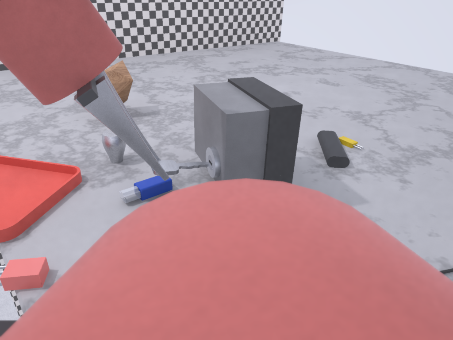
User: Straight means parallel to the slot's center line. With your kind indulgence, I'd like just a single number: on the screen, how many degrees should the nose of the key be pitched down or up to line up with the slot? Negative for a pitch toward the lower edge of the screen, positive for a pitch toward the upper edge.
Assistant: +4°

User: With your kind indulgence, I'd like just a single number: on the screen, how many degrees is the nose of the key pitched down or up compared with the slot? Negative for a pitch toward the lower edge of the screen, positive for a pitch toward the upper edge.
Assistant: -4°

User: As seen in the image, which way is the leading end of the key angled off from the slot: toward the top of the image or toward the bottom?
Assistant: bottom
